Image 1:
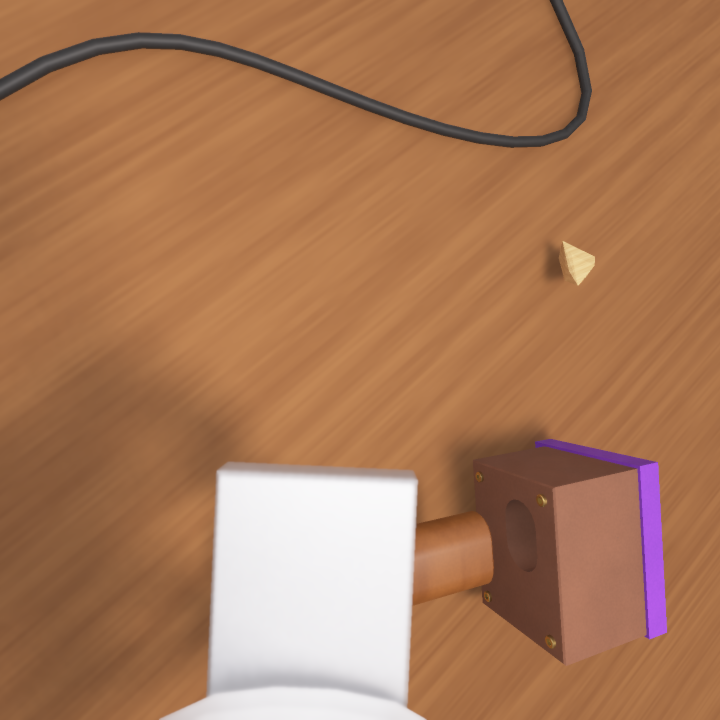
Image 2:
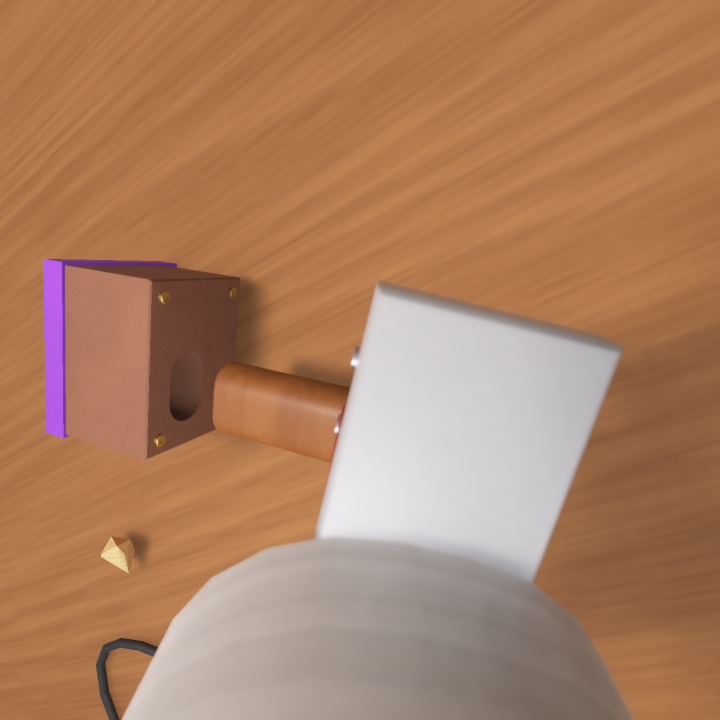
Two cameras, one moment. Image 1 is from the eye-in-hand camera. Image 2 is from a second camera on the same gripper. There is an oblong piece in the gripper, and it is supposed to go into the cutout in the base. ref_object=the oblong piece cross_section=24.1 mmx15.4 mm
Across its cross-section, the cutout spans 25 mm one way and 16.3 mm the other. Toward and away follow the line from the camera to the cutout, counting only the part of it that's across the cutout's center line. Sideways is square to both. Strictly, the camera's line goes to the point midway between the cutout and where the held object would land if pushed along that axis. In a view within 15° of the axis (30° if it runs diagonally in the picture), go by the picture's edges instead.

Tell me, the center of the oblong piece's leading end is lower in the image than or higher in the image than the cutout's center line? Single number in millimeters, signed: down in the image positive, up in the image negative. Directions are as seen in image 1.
+0.2

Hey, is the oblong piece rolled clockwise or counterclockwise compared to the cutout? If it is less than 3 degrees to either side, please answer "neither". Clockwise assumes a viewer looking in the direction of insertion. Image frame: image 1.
neither
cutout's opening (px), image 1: x=520, y=535
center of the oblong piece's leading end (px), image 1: x=480, y=546
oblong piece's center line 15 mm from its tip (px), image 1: x=441, y=556
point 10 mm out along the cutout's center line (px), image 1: x=496, y=541
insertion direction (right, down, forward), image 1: [0.93, -0.09, 0.37]
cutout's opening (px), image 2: x=186, y=386
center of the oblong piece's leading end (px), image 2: x=226, y=396
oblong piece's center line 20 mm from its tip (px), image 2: x=277, y=409
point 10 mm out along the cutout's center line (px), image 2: x=210, y=392
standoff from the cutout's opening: 16.9 mm
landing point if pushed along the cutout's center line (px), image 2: x=186, y=386
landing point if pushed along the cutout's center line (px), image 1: x=521, y=535

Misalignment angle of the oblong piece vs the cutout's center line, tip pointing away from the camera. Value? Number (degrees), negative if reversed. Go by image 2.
0

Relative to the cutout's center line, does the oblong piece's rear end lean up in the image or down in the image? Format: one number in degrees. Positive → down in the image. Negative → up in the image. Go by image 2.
0

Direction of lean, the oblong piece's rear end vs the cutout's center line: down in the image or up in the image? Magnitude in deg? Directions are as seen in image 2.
0 degrees
